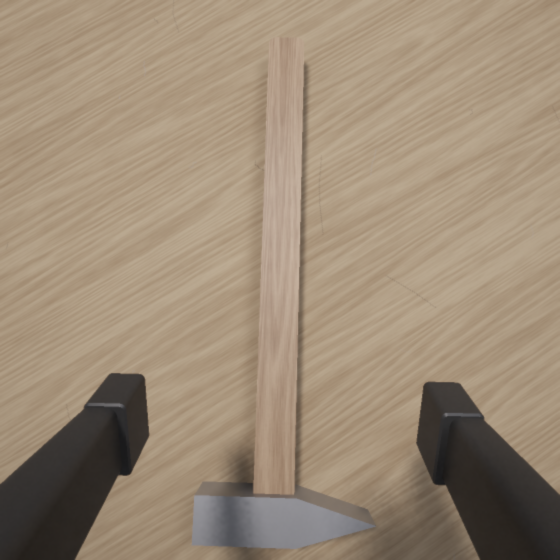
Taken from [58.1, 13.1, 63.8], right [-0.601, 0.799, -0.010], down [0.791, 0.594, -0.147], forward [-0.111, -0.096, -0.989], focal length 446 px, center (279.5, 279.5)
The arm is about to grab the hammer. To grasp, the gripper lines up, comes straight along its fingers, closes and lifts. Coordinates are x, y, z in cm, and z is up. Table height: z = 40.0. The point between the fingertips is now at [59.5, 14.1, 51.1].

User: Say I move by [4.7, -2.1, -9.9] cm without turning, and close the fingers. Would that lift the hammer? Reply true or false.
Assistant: false

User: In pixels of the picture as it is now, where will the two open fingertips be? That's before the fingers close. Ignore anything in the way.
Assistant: [113, 432] and [266, 436]

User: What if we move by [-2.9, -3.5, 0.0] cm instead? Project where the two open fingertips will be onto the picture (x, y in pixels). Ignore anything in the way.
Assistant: [117, 252] and [375, 258]

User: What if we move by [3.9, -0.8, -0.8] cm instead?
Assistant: [48, 497] and [310, 505]

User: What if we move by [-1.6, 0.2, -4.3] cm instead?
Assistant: [214, 360] and [413, 365]

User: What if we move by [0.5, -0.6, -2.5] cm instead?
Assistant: [147, 396] and [373, 402]

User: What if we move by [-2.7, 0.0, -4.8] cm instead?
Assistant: [228, 334] and [421, 339]
